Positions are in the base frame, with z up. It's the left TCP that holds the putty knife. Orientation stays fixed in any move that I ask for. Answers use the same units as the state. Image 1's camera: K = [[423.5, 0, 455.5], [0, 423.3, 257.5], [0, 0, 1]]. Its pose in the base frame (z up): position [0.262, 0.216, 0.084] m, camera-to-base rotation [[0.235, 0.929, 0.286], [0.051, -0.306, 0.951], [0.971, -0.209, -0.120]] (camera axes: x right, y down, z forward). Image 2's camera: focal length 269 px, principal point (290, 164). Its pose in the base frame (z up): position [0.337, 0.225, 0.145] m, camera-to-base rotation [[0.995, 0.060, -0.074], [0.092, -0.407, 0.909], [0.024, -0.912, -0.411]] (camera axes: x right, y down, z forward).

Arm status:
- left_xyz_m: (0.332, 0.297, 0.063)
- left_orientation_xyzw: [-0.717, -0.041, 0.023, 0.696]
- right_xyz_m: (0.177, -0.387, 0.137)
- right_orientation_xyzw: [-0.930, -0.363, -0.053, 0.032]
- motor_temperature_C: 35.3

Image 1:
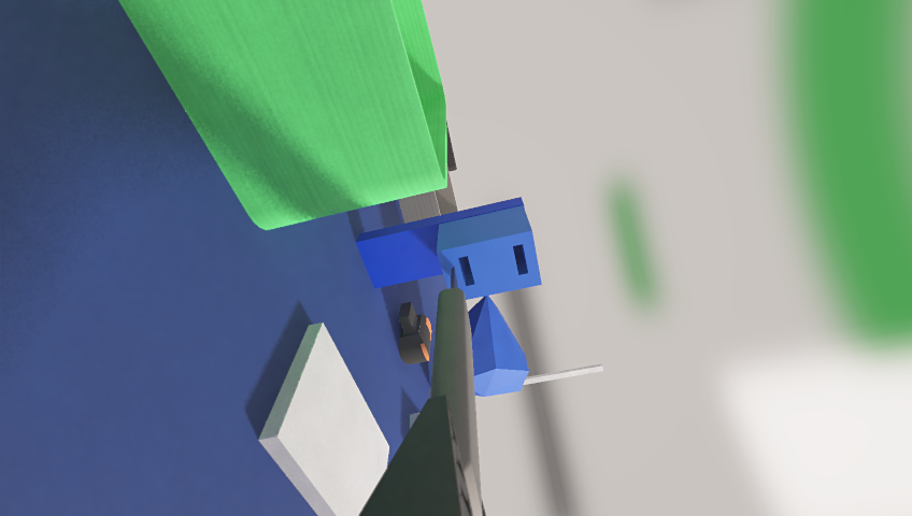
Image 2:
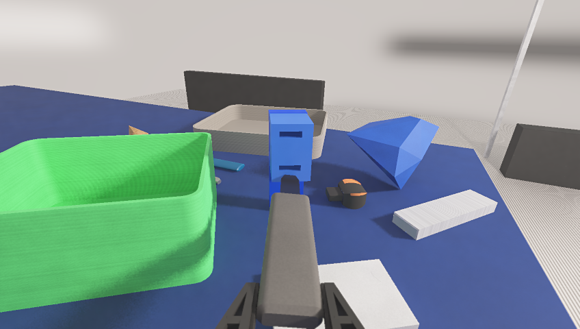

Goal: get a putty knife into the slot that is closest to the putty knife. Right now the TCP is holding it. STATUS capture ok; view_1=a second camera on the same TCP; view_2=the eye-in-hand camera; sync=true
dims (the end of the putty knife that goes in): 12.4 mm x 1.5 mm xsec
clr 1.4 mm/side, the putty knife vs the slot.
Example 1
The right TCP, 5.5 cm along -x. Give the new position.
(0.122, -0.387, 0.137)

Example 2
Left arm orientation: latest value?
[-0.717, -0.041, 0.023, 0.696]

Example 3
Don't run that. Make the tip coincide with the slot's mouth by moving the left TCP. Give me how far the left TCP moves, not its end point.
(0.000, 0.001, 0.005)
